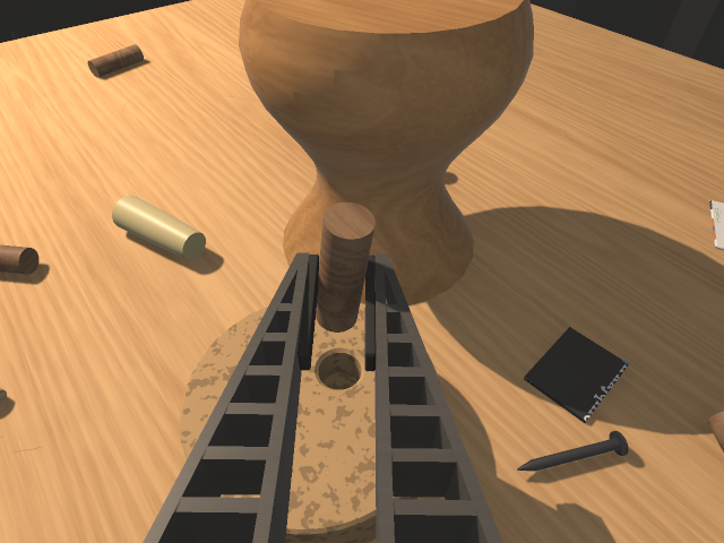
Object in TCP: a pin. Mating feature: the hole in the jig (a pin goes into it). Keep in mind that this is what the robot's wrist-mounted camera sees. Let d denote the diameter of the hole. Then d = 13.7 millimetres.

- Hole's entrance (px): [339, 368]
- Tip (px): [336, 314]
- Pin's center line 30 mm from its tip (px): [346, 238]
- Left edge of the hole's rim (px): [318, 370]
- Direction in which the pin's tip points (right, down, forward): [-0.12, 0.64, 0.76]
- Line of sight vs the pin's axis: 35°
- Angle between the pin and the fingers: 86°
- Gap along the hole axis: 29 mm
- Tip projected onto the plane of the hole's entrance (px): [339, 372]
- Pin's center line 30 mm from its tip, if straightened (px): [332, 231]
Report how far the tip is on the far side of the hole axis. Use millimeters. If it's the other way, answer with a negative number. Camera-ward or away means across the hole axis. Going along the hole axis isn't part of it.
-1
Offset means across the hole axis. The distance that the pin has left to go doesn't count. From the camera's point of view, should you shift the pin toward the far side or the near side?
The far side
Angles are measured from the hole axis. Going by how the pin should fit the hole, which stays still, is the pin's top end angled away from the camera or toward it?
The top end is angled 4 degrees toward the camera.
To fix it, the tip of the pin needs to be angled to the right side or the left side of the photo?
It needs to be angled to the right side.
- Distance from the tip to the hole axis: 1 mm
